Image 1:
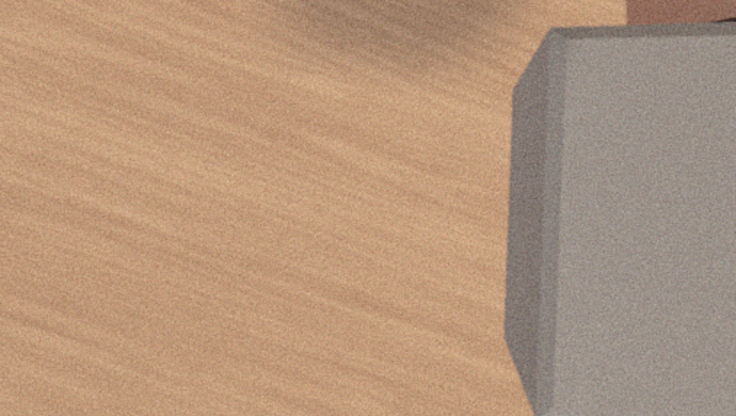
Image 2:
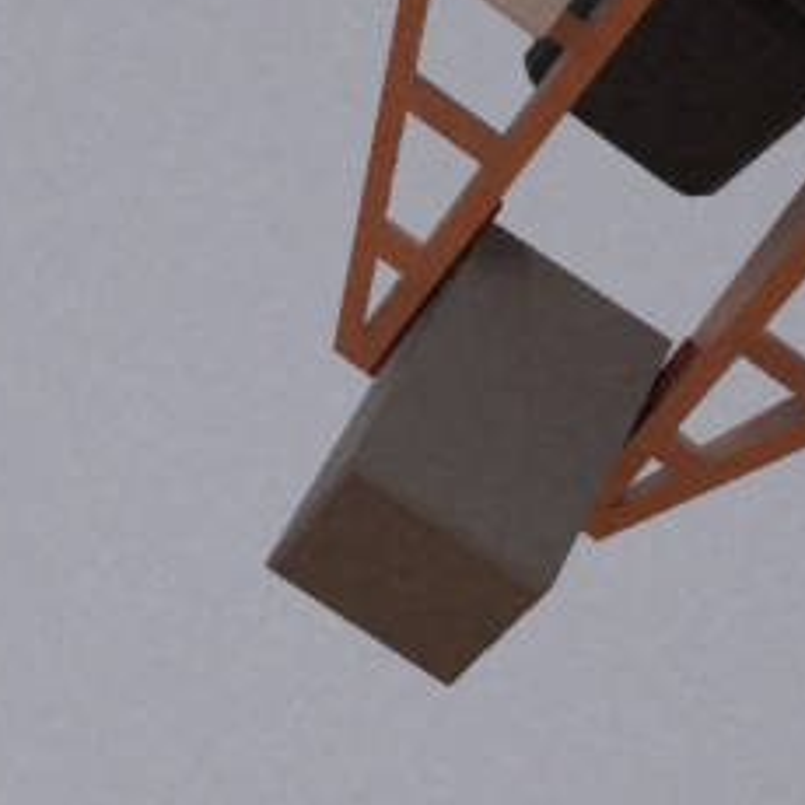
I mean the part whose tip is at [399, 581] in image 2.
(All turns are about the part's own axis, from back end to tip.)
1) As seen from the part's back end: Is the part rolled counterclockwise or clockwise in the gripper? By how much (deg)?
Clockwise, 2°

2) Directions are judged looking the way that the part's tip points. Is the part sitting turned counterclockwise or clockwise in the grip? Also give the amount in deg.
Clockwise, 2°

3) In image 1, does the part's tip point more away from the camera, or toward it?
Away
